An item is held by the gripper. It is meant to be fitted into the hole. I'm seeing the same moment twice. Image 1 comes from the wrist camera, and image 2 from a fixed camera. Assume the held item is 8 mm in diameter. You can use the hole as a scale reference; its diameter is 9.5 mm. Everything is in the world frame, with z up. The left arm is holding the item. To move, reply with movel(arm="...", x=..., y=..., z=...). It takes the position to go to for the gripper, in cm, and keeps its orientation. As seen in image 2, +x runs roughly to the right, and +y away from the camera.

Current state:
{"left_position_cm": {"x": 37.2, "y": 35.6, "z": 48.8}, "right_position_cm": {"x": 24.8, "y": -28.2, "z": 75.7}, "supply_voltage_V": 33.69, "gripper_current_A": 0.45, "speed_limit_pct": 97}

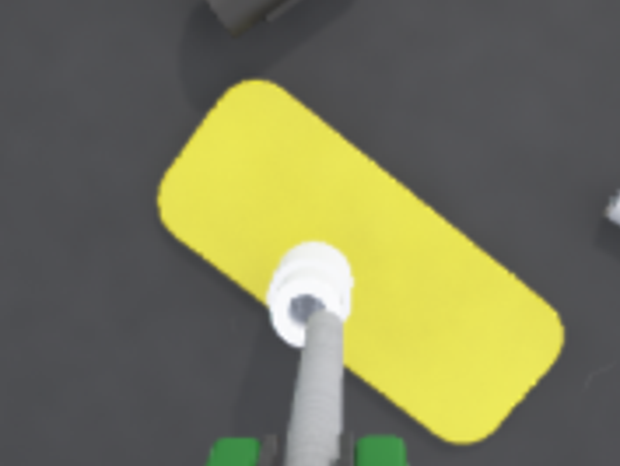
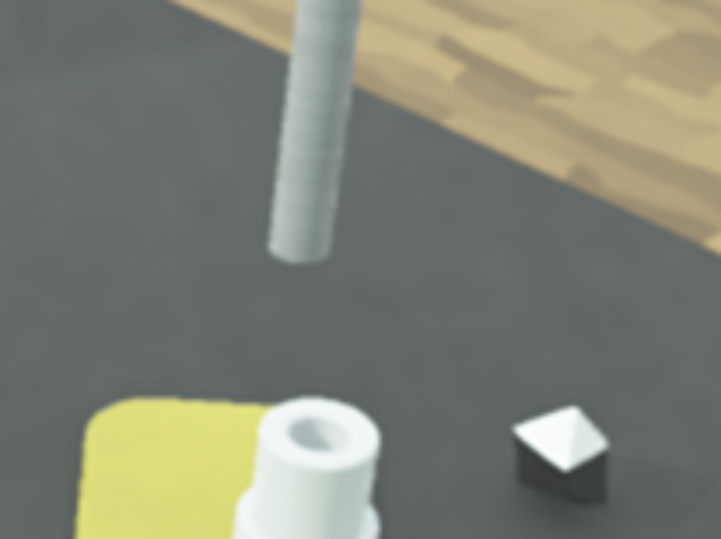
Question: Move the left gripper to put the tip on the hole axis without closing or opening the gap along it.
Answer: movel(arm="left", x=37.8, y=35.4, z=48.8)
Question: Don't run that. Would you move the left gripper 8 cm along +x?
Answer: movel(arm="left", x=45.2, y=35.6, z=48.8)
